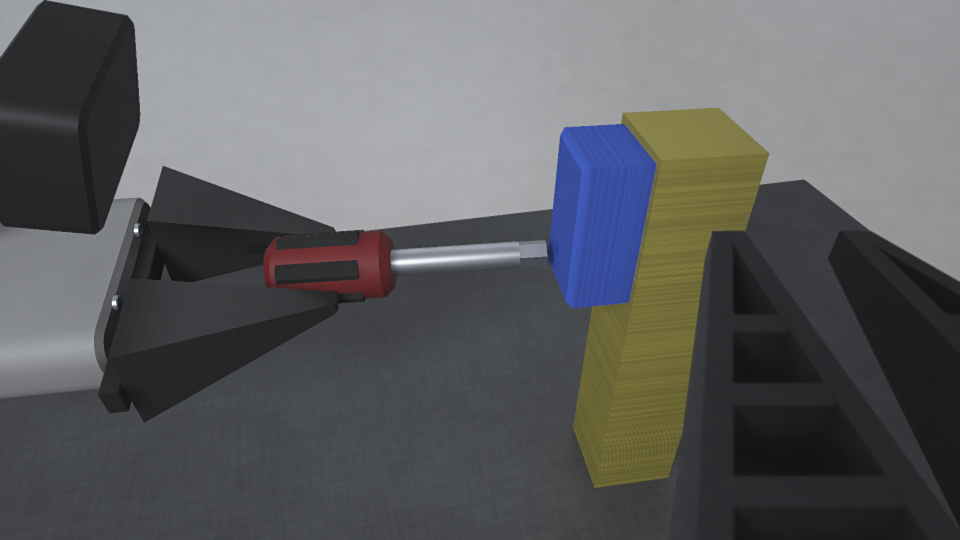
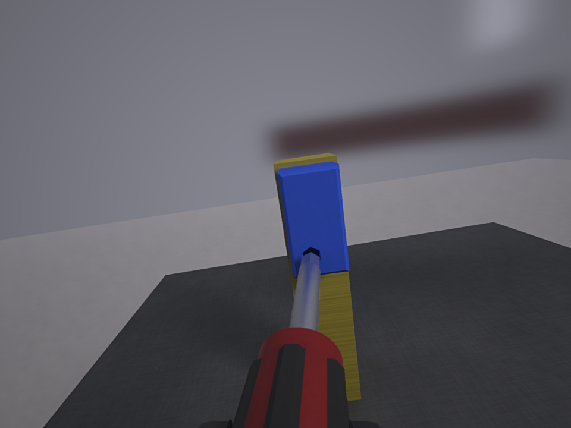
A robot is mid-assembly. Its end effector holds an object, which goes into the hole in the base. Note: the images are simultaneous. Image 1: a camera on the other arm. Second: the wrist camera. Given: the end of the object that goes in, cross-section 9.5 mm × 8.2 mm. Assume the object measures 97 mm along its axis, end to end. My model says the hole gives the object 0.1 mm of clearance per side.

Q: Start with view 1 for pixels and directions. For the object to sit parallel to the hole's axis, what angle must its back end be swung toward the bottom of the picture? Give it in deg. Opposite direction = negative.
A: 1.0
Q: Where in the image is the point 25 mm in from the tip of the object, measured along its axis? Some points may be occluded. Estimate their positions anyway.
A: [476, 257]
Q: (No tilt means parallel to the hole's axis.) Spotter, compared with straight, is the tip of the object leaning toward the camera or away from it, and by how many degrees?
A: Toward the camera, 8.7°
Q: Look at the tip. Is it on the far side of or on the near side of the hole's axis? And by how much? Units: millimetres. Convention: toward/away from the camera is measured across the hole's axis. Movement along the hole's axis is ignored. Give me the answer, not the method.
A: 1.2 mm to the far side
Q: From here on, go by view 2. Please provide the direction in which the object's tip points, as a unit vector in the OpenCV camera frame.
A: [0.12, -0.33, 0.94]
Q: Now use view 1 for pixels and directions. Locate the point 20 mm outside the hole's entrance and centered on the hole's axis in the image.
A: [499, 256]
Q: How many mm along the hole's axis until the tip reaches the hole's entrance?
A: 2.8 mm
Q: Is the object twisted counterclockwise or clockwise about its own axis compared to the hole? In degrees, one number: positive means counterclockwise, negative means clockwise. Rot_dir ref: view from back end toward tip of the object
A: -8.1
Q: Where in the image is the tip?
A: [547, 252]
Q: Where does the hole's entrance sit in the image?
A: [556, 251]
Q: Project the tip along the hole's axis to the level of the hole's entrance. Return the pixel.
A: [555, 252]
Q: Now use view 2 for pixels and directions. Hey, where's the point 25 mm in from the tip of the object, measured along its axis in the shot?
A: [307, 292]
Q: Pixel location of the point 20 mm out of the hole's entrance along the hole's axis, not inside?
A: [315, 275]
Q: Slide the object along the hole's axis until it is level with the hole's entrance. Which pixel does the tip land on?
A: [310, 258]
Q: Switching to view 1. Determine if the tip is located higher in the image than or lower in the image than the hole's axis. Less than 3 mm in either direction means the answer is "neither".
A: neither
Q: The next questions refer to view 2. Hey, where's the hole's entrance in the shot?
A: [311, 256]
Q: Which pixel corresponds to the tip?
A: [310, 260]
